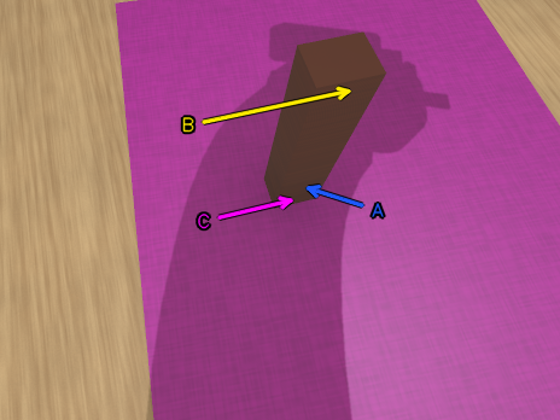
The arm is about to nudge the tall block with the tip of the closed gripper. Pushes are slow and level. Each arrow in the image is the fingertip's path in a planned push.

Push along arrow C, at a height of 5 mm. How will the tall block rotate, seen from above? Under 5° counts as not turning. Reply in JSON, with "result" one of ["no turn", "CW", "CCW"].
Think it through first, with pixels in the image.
The push goes from (219, 217) to (290, 200).
In the image, it goes mostly right.
The center of mass is at (308, 140). Projected to the push's height, it's at (290, 185).
The push's line passes below the center of mass.
Pushing right, below the center of mass, turns it counterclockwise.
Answer: {"result": "CCW"}
